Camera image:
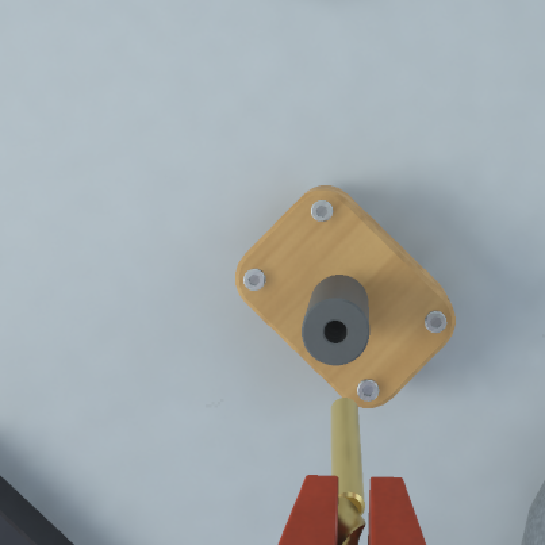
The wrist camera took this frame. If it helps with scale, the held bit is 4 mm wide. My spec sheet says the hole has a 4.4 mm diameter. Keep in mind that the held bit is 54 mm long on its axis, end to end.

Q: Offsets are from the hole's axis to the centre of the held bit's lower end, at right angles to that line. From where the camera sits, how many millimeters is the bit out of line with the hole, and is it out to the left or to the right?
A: 2.5 mm, to the right
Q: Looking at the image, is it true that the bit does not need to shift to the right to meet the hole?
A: Yes
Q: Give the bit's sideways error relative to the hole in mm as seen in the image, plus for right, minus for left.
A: +2.5 mm
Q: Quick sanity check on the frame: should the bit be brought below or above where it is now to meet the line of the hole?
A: Above
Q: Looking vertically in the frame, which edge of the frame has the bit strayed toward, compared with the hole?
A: The bottom edge
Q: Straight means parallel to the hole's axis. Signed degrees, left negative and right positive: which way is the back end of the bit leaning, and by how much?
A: +2.2°
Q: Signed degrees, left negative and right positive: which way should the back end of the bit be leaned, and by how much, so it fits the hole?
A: -2.2°
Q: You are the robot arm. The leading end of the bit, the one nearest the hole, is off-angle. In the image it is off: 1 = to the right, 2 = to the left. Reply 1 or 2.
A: 2
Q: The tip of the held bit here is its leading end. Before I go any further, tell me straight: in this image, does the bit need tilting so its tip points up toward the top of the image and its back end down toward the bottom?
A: No
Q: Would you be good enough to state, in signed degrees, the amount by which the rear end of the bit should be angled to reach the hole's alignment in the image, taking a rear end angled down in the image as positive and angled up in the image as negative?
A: -11.6°
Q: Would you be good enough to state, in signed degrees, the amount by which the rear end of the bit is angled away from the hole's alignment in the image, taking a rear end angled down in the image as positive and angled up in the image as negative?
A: +11.6°
